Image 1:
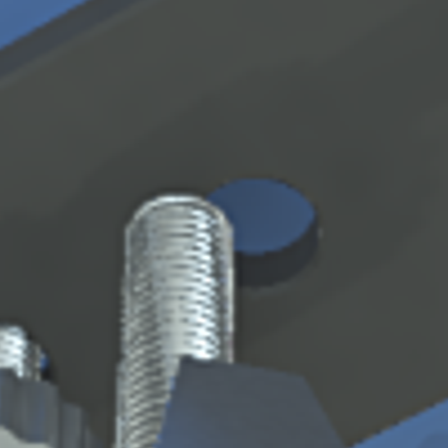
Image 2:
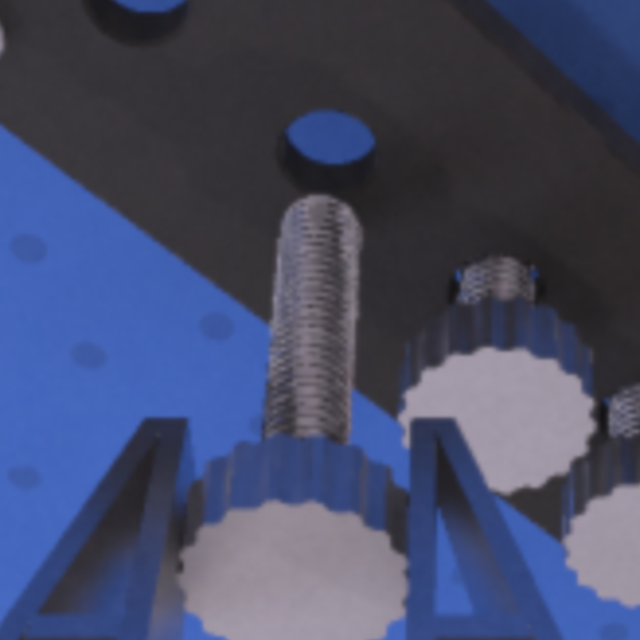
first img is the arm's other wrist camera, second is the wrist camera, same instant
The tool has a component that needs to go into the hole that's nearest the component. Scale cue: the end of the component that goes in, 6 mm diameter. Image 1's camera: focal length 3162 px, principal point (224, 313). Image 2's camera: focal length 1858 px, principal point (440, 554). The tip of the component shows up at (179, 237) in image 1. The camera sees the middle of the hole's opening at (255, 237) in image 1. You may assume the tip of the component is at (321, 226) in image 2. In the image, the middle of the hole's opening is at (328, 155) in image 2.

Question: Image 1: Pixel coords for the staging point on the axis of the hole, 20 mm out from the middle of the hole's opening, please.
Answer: (259, 445)
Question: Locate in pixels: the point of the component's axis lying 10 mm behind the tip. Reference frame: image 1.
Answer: (177, 341)
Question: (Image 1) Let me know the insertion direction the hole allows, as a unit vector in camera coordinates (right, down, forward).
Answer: [0.00, -0.54, 0.84]
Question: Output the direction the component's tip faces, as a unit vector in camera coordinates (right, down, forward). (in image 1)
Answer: [0.00, -0.56, 0.83]
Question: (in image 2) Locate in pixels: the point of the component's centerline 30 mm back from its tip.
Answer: (299, 512)
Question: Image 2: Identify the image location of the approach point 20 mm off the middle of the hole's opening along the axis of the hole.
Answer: (310, 330)
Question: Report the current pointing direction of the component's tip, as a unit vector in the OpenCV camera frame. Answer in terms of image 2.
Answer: [0.00, -0.72, 0.69]
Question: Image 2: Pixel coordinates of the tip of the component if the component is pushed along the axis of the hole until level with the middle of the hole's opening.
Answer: (323, 205)
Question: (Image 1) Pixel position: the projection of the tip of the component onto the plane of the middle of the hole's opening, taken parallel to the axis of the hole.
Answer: (180, 212)
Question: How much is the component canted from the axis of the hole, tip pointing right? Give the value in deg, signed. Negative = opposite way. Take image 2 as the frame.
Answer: -1
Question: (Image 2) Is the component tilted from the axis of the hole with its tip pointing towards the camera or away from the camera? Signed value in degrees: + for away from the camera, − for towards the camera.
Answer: 0
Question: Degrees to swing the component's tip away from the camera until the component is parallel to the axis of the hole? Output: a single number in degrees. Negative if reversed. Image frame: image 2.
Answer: 0
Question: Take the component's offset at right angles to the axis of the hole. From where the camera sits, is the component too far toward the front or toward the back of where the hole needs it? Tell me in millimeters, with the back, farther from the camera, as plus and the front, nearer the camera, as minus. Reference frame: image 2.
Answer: +4.5 mm
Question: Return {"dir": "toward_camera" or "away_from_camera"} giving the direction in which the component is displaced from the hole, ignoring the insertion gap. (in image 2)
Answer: {"dir": "away_from_camera"}
